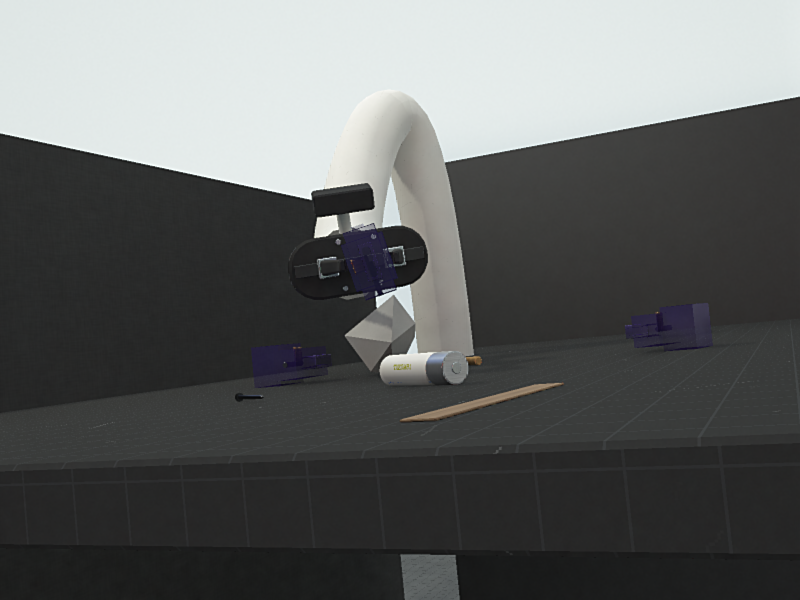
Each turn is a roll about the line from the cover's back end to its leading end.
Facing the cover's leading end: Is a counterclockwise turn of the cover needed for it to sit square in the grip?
no
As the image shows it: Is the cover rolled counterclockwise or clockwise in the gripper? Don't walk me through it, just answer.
counterclockwise
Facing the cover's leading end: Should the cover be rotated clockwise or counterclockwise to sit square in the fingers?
clockwise
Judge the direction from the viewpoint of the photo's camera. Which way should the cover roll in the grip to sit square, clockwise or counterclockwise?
clockwise
